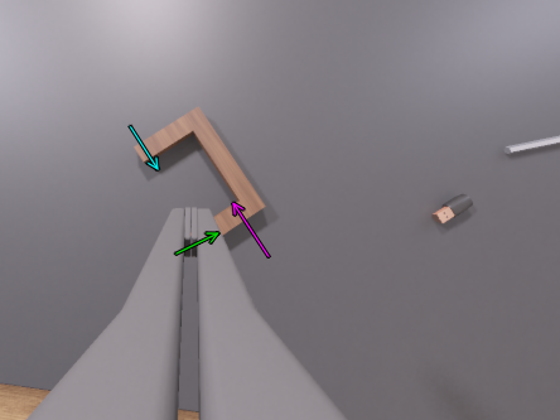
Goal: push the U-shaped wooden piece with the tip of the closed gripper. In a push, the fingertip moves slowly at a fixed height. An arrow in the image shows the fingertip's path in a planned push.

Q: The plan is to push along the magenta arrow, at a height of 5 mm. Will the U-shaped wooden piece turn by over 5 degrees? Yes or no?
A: No
